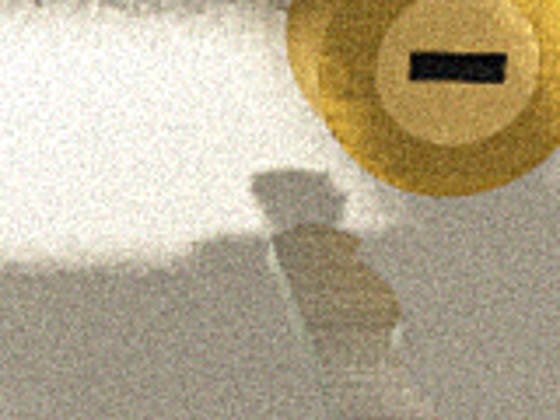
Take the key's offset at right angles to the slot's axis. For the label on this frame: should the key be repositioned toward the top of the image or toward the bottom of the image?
Top

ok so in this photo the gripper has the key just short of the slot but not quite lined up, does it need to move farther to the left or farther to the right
farther to the right

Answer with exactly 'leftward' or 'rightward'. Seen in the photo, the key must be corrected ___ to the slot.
rightward

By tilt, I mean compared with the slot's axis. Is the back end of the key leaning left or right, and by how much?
Left, 2°

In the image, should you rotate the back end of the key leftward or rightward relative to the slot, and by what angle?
Rightward, 2°

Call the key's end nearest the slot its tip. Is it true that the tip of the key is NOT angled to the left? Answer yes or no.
yes

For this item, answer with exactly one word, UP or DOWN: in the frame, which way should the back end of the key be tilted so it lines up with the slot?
UP
